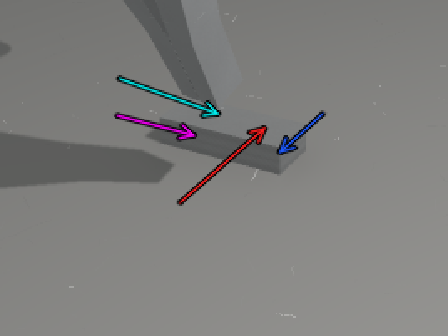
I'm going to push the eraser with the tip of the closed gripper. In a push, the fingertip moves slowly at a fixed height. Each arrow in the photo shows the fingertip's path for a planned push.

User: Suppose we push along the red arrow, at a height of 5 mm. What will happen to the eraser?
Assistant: It slides, and turns counterclockwise by about 35° (seen from above).
